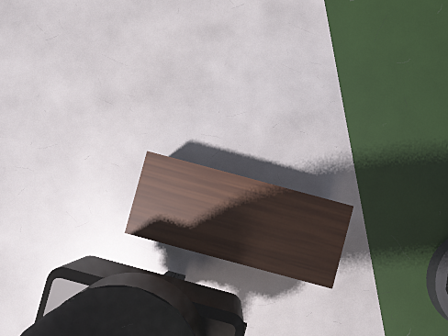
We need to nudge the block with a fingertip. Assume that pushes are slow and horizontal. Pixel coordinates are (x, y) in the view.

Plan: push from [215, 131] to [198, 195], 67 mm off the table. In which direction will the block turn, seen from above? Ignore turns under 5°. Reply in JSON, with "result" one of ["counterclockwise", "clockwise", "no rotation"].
{"result": "counterclockwise"}

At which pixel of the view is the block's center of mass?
[237, 217]

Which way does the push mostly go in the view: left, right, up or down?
down
